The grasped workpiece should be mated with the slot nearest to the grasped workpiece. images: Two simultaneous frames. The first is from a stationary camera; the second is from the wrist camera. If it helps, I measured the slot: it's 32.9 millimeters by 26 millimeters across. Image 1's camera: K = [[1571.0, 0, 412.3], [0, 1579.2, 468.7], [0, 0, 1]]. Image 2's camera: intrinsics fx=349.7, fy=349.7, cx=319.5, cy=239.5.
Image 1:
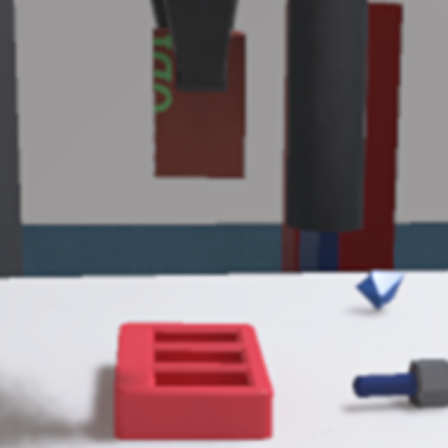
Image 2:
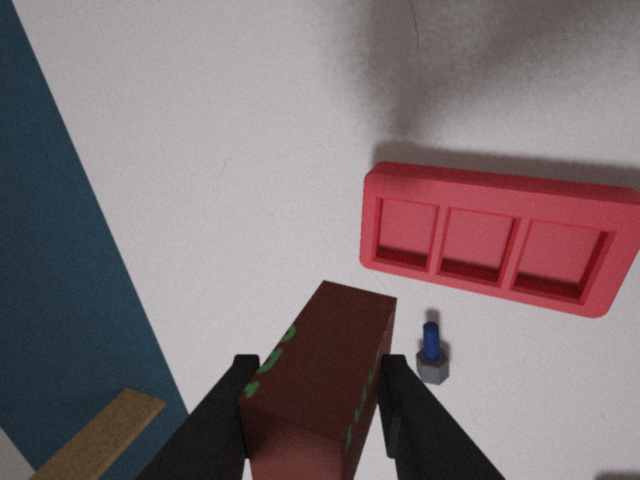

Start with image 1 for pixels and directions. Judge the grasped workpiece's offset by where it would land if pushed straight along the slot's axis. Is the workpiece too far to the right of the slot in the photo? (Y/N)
N
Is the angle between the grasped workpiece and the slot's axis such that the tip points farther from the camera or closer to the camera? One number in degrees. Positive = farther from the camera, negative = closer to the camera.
0
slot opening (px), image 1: x=201, y=375
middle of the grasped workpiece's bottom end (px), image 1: x=198, y=174
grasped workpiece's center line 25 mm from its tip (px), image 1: x=198, y=98
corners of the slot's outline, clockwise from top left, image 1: x=154, y=366, x=246, y=366, x=250, y=384, x=154, y=384
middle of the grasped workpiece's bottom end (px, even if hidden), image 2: x=357, y=325
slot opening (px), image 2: x=402, y=235
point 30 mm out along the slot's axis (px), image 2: x=388, y=266
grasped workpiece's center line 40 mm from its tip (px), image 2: x=303, y=436
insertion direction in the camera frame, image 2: [0.39, -0.44, 0.81]
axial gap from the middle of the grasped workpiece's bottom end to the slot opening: 70.1 mm
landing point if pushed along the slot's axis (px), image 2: x=401, y=233
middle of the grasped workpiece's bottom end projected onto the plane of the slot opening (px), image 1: x=198, y=376
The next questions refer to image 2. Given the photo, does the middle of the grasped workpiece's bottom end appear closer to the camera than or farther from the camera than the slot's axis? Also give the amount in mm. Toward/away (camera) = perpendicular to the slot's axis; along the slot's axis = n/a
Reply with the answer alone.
closer, 0.8 mm
